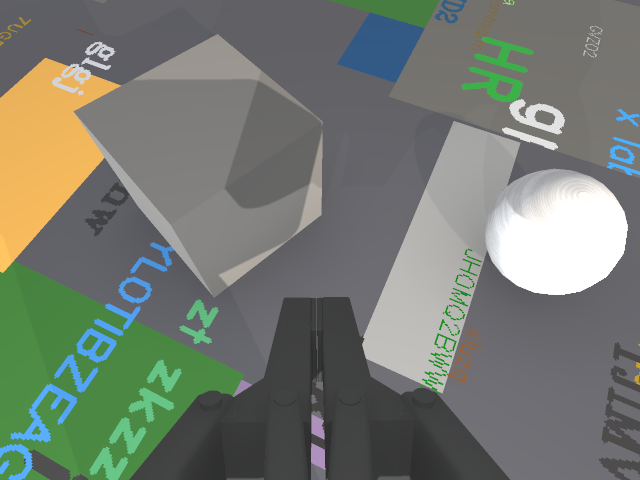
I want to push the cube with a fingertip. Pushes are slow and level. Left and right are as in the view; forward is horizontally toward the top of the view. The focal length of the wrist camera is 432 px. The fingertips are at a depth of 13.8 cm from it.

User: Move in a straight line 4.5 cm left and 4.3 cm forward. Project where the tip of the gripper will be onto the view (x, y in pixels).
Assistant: (195, 207)

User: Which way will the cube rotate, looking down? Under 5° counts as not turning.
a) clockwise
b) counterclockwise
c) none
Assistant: a

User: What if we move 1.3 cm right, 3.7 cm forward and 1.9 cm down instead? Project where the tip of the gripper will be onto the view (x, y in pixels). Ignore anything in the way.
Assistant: (348, 247)
